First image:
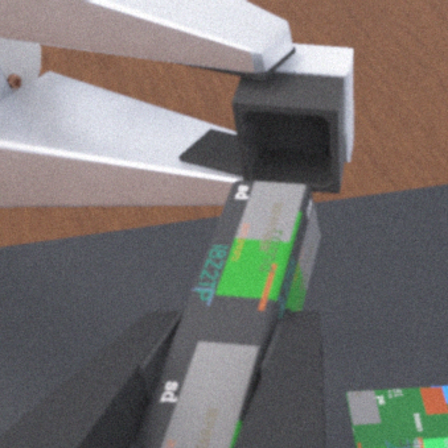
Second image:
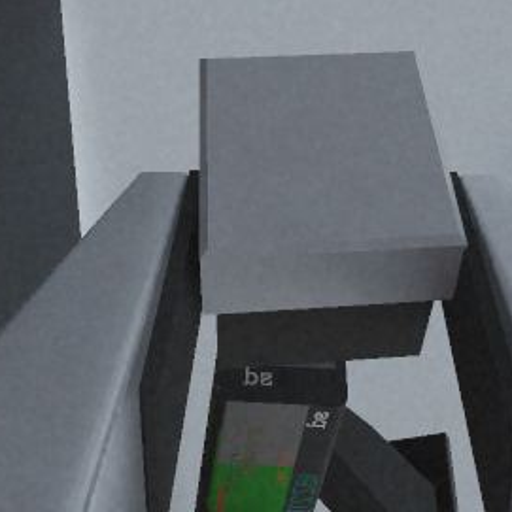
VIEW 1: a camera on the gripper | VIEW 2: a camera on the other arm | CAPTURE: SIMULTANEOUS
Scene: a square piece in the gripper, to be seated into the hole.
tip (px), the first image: [278, 211]
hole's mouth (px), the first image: [288, 151]
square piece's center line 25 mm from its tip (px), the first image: [253, 289]
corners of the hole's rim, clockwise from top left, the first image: [241, 111], [329, 117], [331, 187], [251, 181]
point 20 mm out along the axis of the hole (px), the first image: [277, 199]
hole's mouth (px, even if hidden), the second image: [310, 269]
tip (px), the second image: [284, 343]
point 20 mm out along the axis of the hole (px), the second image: [304, 338]
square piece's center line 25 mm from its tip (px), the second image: [266, 425]
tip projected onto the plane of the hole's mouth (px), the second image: [288, 271]
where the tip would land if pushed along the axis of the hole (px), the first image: [289, 160]
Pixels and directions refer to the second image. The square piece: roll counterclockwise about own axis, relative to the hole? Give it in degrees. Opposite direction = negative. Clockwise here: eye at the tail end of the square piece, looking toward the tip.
4
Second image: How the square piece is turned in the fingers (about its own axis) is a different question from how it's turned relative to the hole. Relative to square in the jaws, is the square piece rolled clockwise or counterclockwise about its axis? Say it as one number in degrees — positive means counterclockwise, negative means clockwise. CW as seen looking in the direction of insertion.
0
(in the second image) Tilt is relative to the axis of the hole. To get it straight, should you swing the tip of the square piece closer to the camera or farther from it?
closer
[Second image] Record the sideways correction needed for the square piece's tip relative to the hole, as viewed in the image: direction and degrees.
Left, 5°
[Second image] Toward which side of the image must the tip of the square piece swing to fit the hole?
Left
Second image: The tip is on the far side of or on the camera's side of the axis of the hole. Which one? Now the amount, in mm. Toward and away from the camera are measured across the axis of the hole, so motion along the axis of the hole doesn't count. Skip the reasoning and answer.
0.6 mm to the camera's side
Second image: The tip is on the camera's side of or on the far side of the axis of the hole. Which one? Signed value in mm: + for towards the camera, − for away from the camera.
0.6
